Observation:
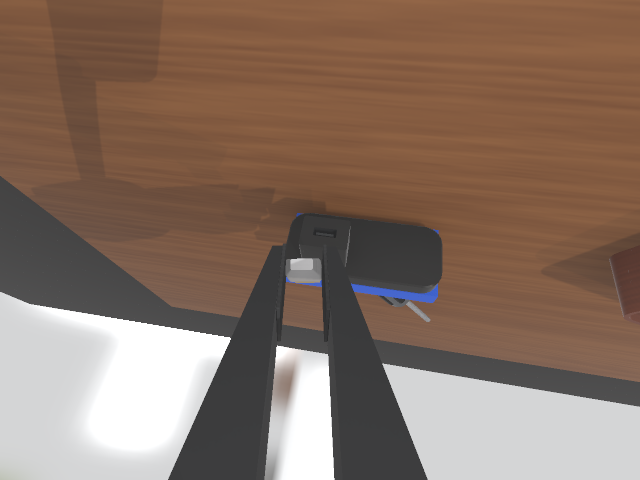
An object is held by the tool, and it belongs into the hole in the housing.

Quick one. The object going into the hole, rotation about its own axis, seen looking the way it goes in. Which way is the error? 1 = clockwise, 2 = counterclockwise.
2
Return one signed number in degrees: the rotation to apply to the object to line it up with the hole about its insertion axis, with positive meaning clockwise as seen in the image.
10
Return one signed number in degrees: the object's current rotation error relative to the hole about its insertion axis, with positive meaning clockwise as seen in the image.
-10
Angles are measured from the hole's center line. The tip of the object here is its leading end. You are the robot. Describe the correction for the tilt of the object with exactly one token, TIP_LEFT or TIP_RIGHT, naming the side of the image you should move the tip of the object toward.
TIP_LEFT
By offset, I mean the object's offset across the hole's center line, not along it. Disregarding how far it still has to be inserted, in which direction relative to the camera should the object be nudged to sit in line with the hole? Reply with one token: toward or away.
away
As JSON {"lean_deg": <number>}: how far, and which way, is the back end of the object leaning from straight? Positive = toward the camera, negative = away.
{"lean_deg": 11}
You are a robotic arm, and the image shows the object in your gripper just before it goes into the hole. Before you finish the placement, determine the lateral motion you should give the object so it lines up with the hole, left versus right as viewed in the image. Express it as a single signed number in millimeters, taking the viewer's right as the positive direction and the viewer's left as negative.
+11.4 mm
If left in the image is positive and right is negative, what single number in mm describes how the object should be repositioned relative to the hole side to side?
-11.4 mm
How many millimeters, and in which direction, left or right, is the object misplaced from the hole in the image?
11.4 mm, left
